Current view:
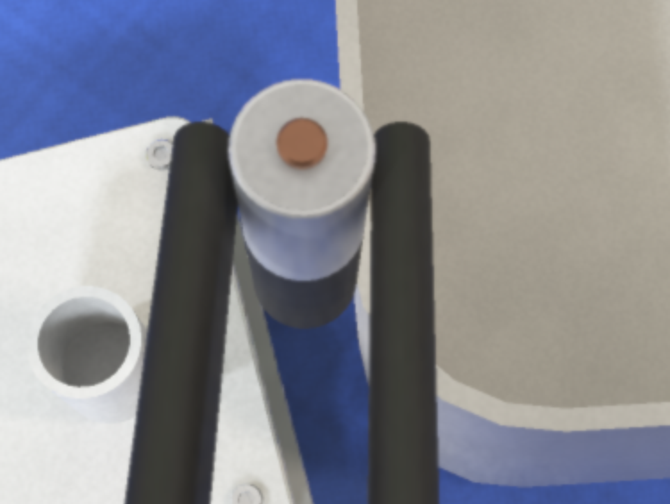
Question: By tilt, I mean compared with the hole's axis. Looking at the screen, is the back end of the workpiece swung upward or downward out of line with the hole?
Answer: downward
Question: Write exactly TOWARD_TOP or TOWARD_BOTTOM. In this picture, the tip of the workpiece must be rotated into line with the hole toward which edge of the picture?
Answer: TOWARD_BOTTOM
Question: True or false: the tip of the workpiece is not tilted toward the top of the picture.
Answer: False
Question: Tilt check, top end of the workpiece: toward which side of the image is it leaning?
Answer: Right
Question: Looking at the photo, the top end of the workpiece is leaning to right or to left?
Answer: right
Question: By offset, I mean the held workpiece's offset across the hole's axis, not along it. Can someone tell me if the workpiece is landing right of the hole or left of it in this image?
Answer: It's landing right of it.
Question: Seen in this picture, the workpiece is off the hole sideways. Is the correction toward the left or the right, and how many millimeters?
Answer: Toward the left, 27.6 mm
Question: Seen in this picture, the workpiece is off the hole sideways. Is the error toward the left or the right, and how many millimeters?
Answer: Toward the right, 27.6 mm
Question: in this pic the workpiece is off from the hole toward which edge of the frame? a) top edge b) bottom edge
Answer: a
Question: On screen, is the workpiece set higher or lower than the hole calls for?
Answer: higher
